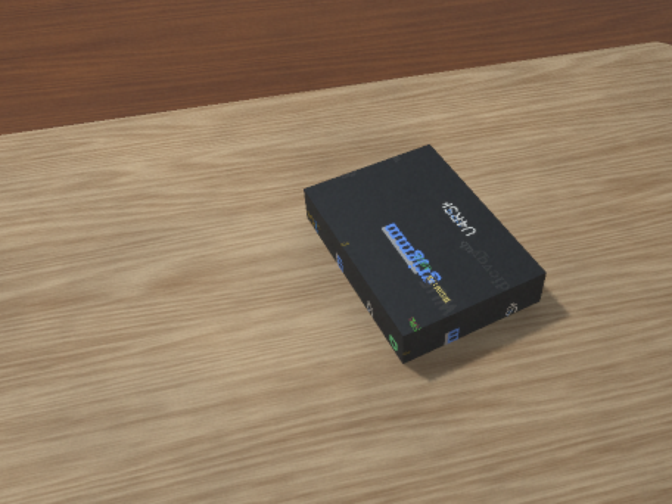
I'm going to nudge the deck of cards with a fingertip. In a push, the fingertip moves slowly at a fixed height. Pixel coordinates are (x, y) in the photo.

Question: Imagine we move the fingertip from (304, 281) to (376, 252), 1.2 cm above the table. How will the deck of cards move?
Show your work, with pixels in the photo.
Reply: In the photo, it goes mostly right.
The center of mass is at (417, 243). Projected to the push's height, it's at (417, 236).
The push's line passes through the center of mass.
Pushing right, through the center of mass, slides it with almost no turn.
Answer: It slides along with almost no turn.
